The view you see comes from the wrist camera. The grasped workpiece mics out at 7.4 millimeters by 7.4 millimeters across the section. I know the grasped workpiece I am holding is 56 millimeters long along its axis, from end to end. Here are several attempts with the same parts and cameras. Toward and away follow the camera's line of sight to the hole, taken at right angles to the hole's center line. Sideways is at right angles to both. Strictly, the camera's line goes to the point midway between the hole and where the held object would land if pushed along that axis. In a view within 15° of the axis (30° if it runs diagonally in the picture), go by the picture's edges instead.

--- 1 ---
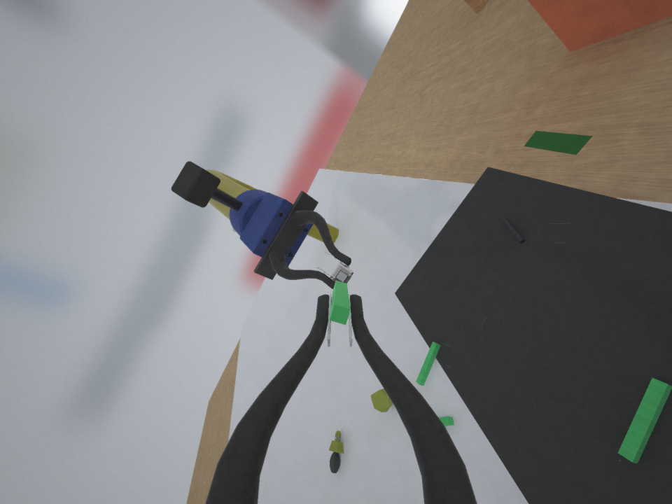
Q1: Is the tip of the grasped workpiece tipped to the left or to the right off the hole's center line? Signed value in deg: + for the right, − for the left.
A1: 0

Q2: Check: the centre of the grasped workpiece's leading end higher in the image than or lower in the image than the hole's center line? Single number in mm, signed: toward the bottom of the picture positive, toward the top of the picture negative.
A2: +1.6
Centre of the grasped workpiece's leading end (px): [339, 287]
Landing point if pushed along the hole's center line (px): [339, 280]

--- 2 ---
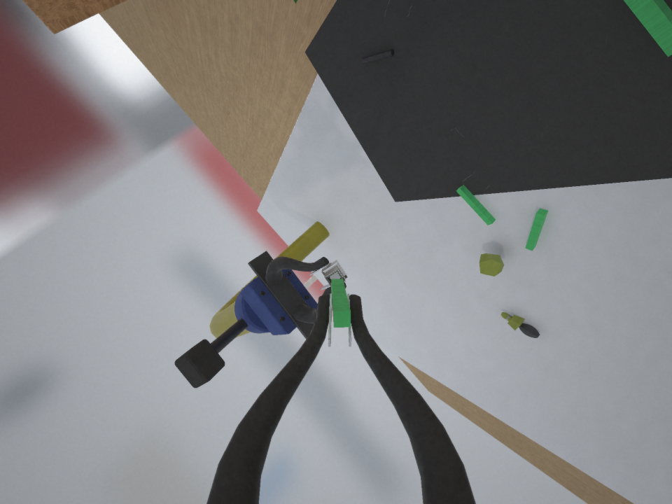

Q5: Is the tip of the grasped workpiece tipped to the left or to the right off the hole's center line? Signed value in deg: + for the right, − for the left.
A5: 0

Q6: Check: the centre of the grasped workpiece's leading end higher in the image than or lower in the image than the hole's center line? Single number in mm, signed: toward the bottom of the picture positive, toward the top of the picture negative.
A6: +1.2
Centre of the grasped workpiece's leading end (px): [337, 284]
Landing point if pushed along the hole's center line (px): [336, 281]

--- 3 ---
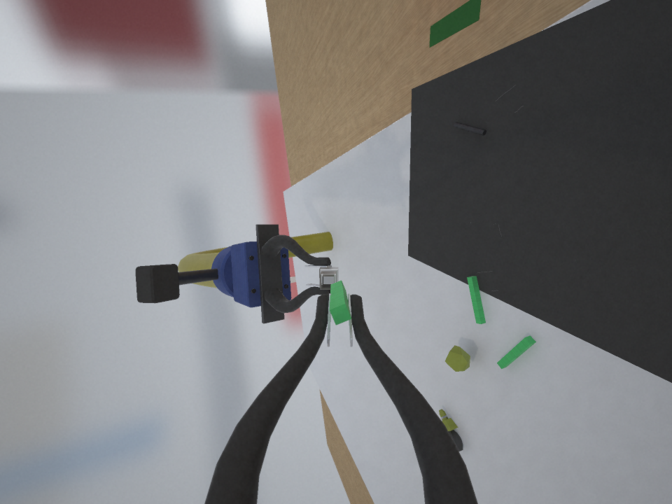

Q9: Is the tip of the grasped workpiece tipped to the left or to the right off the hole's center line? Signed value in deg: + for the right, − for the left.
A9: -1

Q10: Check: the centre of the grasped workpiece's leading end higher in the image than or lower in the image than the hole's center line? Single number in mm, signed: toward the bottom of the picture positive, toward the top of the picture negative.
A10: +2.5
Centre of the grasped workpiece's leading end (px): [338, 287]
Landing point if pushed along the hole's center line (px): [338, 285]

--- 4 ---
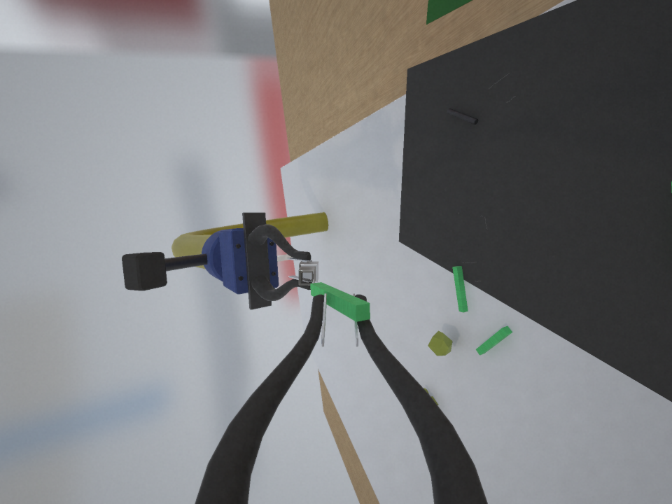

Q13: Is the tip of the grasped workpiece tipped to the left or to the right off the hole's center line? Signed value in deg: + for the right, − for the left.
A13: -23

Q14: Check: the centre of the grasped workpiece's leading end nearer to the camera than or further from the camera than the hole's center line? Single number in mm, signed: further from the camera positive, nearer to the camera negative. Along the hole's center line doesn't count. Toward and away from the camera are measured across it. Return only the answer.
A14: +0.2
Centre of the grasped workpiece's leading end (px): [316, 288]
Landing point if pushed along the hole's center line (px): [317, 282]

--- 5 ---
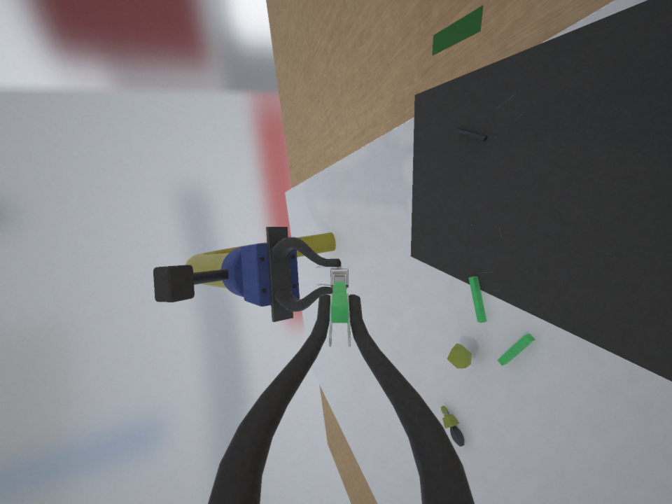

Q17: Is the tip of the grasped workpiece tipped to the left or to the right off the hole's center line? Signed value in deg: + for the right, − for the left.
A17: 0

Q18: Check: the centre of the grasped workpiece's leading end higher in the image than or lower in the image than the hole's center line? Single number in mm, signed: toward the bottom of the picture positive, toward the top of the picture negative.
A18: 0.0
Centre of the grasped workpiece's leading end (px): [339, 287]
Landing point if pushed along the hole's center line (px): [339, 282]
